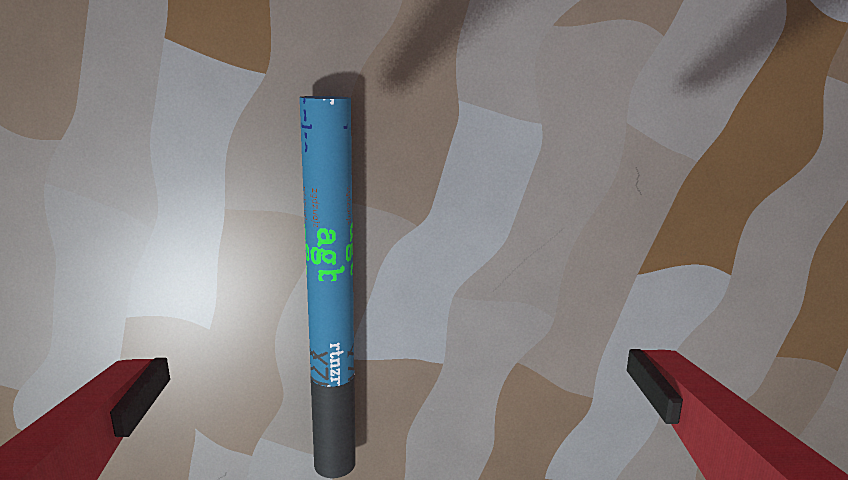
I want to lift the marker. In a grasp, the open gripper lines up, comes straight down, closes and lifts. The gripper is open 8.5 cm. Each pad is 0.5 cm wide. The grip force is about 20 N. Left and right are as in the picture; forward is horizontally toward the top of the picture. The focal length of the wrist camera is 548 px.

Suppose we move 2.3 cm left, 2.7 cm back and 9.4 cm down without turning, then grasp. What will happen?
It's held firmly, and lifts cleanly.

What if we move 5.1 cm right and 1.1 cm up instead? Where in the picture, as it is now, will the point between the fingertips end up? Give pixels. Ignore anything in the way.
(699, 391)

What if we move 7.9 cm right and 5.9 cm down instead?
(669, 251)

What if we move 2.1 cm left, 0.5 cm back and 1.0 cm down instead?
(300, 362)

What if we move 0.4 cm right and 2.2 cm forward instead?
(425, 253)

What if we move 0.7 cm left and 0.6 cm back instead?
(366, 394)

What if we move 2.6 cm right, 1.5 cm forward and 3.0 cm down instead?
(513, 236)
